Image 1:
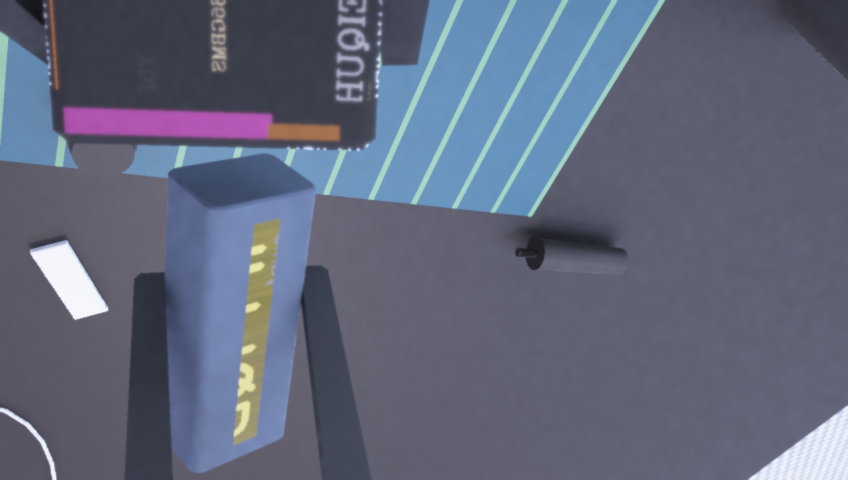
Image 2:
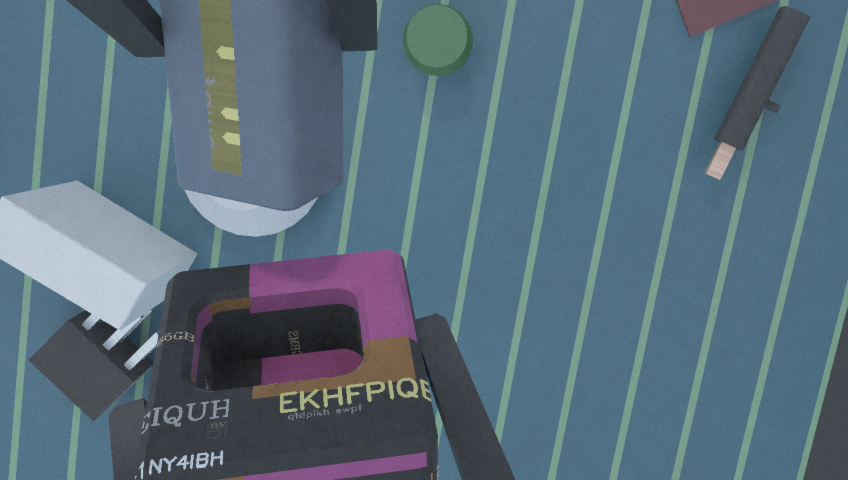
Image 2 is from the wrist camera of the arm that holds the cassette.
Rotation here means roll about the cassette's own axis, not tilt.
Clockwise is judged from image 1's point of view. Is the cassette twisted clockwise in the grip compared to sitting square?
No
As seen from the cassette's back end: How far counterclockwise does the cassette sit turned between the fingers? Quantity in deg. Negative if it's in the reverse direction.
-26
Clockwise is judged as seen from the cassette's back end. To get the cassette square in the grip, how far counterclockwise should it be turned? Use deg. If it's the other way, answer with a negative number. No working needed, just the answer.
26
